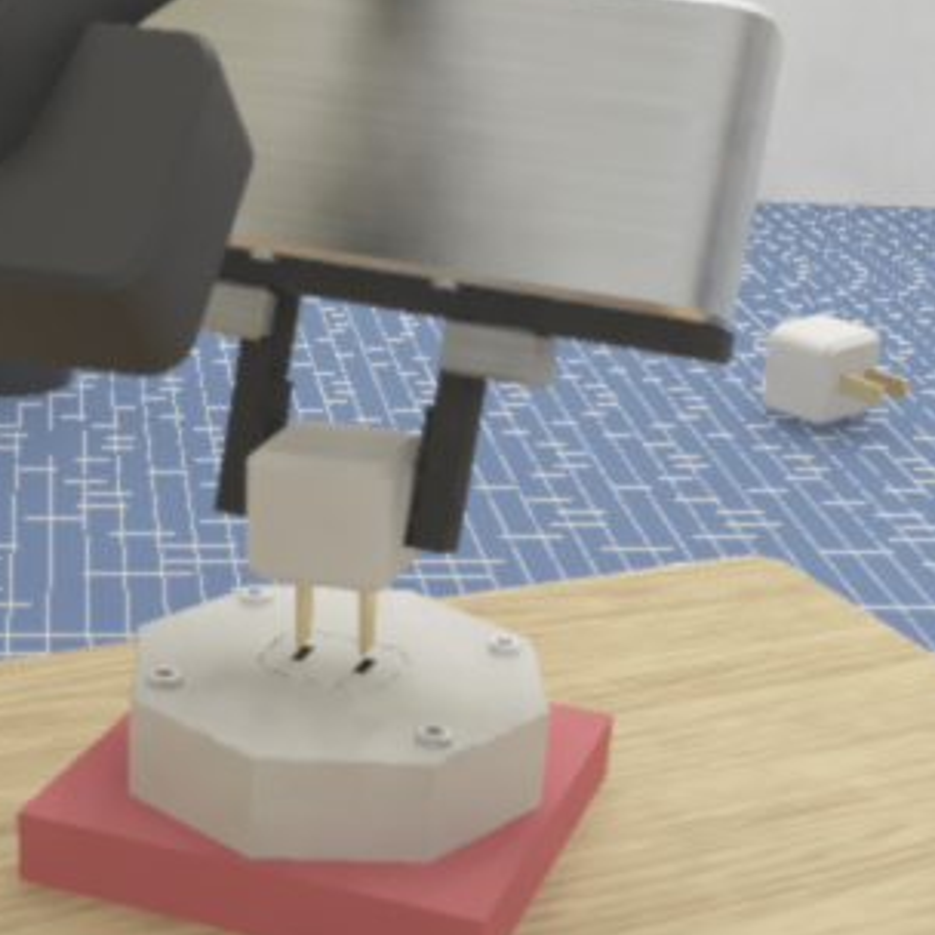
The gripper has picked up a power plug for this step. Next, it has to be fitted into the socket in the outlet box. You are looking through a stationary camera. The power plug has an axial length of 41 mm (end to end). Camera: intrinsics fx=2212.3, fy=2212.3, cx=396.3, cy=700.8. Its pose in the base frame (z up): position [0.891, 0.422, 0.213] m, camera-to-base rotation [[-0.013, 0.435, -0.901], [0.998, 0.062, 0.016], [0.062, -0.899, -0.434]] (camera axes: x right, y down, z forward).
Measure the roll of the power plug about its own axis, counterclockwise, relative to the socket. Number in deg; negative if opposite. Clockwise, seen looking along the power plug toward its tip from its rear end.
2
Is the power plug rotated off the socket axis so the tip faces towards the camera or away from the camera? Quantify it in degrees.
towards, 3°
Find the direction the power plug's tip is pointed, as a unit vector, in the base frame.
[0.05, 0.04, -1.00]
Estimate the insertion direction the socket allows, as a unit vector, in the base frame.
[0.00, 0.00, -1.00]
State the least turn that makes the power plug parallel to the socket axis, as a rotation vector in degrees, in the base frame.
[-2, 3, 0]
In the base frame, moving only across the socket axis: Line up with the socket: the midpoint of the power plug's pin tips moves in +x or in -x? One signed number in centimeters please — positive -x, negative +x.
-0.04
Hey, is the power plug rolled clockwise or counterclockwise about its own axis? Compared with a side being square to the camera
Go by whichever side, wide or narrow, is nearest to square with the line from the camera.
clockwise
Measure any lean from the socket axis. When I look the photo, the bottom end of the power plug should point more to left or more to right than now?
left
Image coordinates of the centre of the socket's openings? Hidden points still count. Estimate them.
(333, 659)
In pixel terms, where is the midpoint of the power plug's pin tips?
(335, 646)
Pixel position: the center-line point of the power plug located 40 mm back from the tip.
(338, 444)
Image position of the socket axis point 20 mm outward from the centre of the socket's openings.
(338, 563)
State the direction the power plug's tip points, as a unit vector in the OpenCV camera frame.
[-0.03, 0.92, 0.39]
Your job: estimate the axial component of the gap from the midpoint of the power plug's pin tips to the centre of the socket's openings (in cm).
0.26 cm
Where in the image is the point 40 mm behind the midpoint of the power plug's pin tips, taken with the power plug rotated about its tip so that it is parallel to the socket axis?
(345, 448)
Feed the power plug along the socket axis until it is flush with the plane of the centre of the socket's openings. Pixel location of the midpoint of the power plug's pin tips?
(334, 658)
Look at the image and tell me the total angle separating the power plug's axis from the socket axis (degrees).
3°
